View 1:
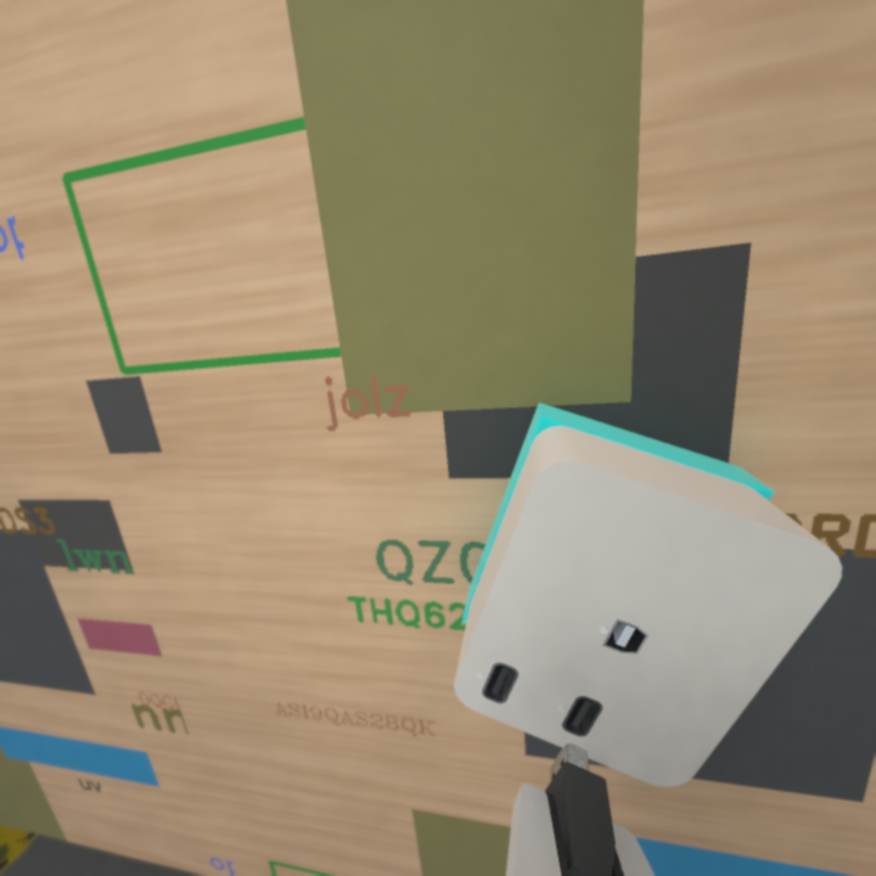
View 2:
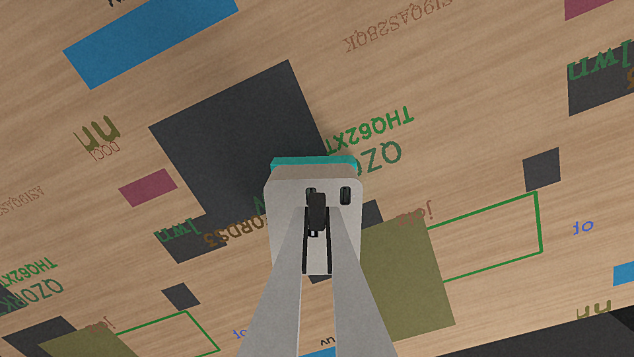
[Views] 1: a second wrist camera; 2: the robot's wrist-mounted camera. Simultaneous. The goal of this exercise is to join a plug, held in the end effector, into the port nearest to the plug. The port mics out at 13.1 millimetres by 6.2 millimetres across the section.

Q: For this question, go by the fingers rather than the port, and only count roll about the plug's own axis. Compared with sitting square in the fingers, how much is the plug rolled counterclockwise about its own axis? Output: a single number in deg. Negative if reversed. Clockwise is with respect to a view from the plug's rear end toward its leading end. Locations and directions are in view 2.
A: 0

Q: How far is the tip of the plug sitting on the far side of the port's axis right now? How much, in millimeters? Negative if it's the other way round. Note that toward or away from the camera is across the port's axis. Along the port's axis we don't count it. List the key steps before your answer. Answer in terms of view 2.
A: View 2: leading end at [316, 201], port at [311, 196]
View 1: leading end at [567, 760], port at [581, 716]
Let g be the gap along the axis, d the offset away from view 2's camera, and s the offset to the right in view 2
s ≈ 4.0 mm
In view 2 it looks 2.7 mm out along the axis: 0.44 g + 0.9 d - 0.02 s = 2.7
In view 1 it looks 9.4 mm out along the axis: 0.76 g - 0.56 d - 0.33 s = 9.4
Solving: g = 12.0 mm, d = -2.8 mm
=> -2.8

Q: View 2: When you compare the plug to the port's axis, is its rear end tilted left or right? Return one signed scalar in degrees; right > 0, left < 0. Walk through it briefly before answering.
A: Leading end at [316, 201]
20 mm back along its center line: [317, 216]
If it were straight, that would be at [316, 217]
The difference has a component of 0.0 px left
At about 1.76 px/mm, that's 0.0 / 1.76 = 0.0 mm
Its rear end leans asin(0.0 / 20) = 0° that way
=> 0

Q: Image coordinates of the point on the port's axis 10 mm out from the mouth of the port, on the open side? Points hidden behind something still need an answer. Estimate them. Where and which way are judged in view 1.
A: [586, 752]

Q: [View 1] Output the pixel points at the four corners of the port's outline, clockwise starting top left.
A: [580, 695], [602, 704], [583, 736], [562, 727]

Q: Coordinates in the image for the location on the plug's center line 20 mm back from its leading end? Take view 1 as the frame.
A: [575, 861]

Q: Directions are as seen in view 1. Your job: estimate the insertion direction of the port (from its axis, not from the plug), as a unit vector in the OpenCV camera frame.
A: [0.21, -0.28, 0.94]

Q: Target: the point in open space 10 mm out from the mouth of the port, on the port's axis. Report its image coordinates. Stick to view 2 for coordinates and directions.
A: [310, 203]

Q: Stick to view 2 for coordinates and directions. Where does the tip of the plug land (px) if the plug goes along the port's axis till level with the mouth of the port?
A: [316, 193]

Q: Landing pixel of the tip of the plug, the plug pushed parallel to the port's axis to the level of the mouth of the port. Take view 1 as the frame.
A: [564, 716]

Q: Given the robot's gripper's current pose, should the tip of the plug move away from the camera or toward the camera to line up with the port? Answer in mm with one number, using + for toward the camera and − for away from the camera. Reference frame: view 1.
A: 0.5
